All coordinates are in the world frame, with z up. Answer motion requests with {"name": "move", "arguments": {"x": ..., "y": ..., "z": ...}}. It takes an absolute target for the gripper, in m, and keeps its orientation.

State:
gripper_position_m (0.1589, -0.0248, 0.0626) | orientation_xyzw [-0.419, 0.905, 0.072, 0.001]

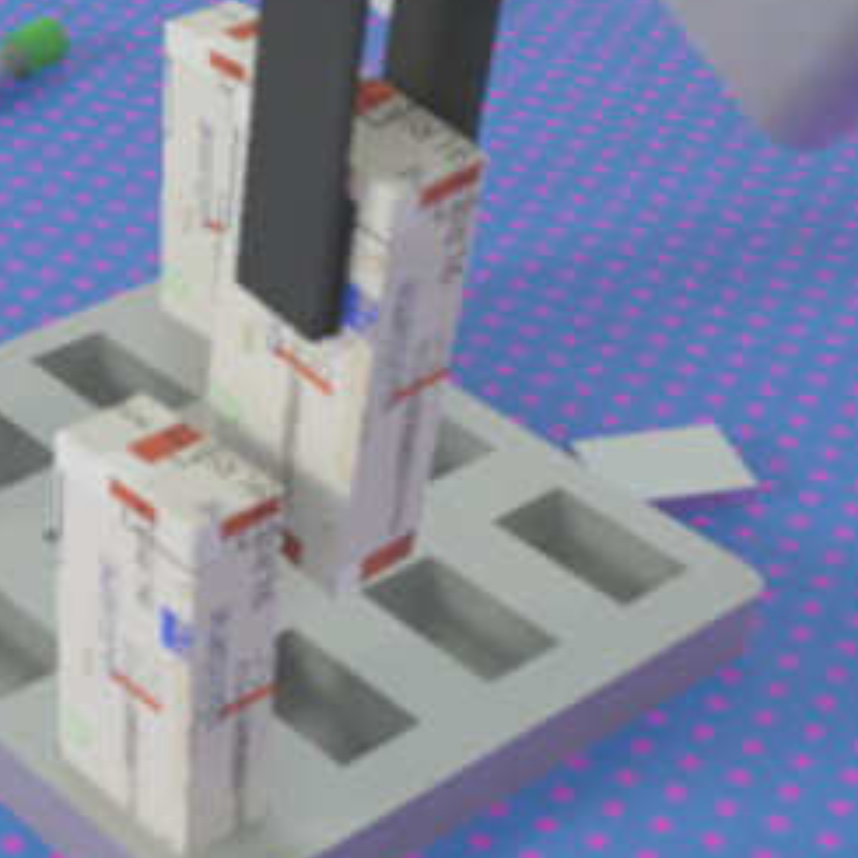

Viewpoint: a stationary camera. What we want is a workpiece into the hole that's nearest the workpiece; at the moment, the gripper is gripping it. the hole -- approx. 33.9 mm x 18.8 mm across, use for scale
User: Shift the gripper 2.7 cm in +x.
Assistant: {"name": "move", "arguments": {"x": 0.1859, "y": -0.0248, "z": 0.0626}}

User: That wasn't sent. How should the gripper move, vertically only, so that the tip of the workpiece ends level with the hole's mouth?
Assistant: {"name": "move", "arguments": {"x": 0.1589, "y": -0.0248, "z": 0.0218}}
